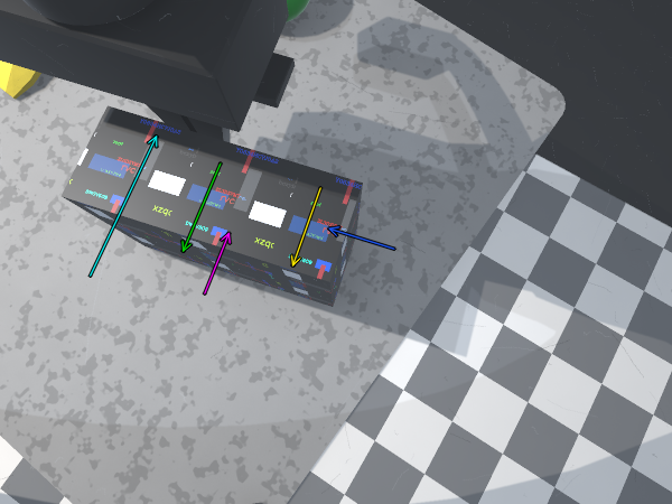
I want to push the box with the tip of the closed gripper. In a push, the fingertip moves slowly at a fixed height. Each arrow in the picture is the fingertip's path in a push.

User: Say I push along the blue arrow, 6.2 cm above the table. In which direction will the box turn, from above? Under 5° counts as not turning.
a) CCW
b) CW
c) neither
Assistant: c
